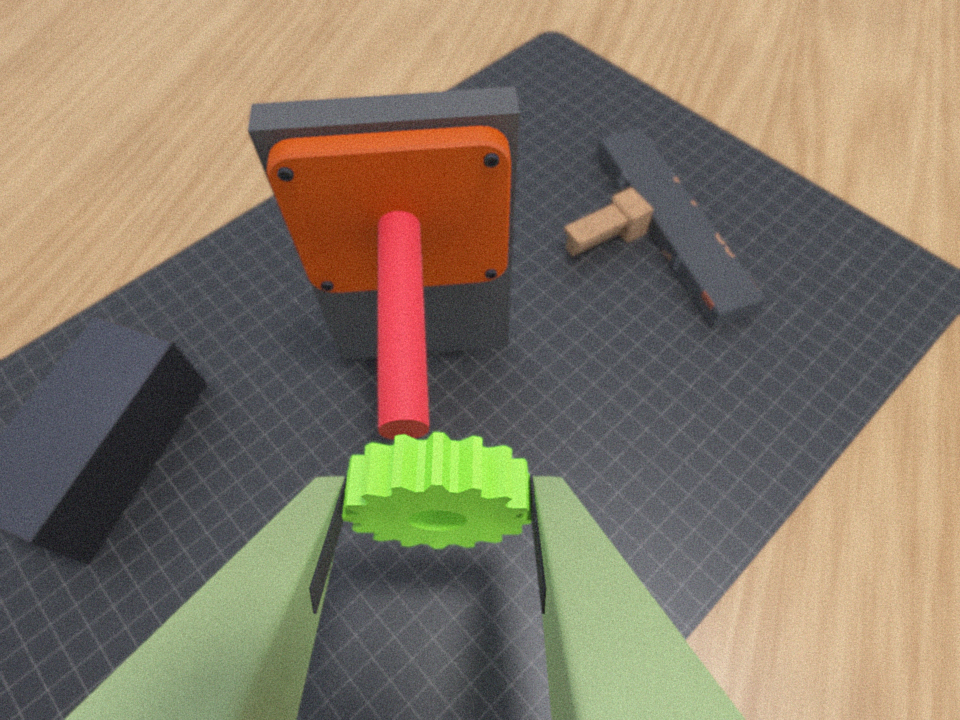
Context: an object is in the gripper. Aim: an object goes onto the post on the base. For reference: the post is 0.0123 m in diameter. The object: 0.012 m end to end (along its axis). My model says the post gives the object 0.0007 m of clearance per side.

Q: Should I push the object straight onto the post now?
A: No. Swing the object's rear end 5 degrees right and 3 degrees away from the camera, pivoting on its leading end. Shift the object 8.1 mm left and 2.0 mm toward the camera. Then guide it straight on.
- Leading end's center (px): (439, 473)
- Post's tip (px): (403, 430)
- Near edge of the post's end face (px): (402, 419)
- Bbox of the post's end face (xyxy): [378, 419, 429, 440]
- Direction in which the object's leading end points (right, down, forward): [0.00, -0.84, 0.54]
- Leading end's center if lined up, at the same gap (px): (404, 472)
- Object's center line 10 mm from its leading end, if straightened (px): (441, 514)
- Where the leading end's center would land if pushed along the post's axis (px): (437, 431)
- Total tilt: 6 degrees
